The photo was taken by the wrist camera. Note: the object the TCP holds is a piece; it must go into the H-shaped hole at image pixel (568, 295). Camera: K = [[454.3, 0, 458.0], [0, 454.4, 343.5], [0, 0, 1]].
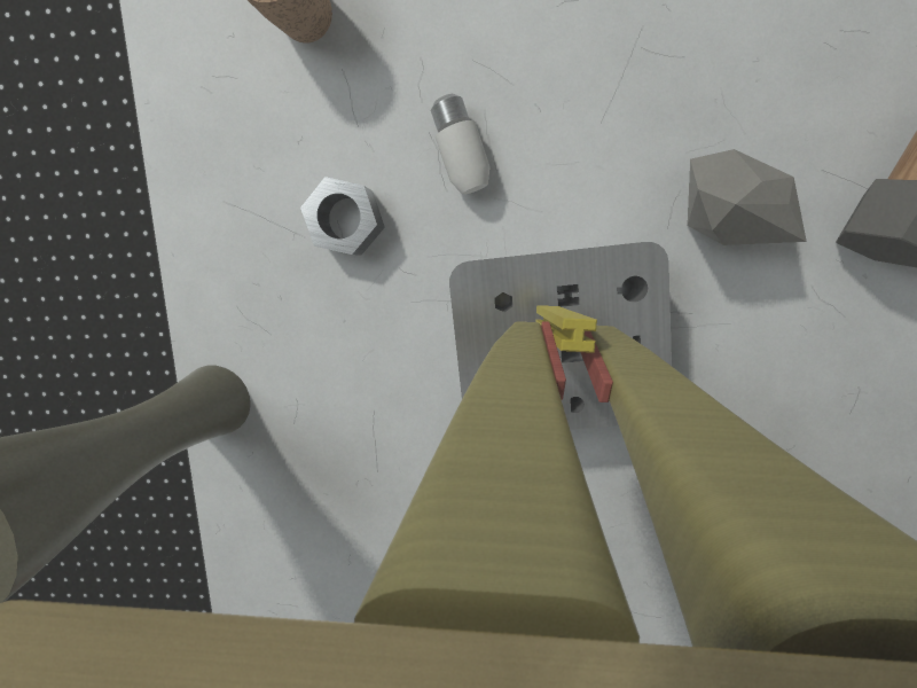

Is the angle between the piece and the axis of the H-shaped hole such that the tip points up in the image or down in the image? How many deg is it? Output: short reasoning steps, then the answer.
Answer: Tip at (546, 316)
50 mm back along its center line: (570, 330)
If it were straight, that would be at (570, 337)
The difference has a component of 7.2 px up in the image
At about 3.63 px/mm, that's 7.2 / 3.63 = 2.0 mm
Its tail end leans asin(2.0 / 50) = 2° that way, so its tip points down in the image
Answer: 2° down
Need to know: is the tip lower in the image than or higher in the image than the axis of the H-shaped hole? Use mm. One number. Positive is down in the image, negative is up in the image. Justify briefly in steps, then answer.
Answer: Tip at (546, 316), H-shaped hole at (568, 295)
Gap along the axis ≈ 21.8 mm
Pushed straight in, it lands at (540, 310)
Its miss has a component of 15.1 px down in the image
Scale that way ≈ 2.35 px/mm
Offset = 15.1 / 2.35 = 6.4 mm
Answer: 6.4
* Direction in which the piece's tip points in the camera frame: [0.06, -0.13, 0.99]
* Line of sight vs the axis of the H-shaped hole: 11°
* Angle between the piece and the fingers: 20°
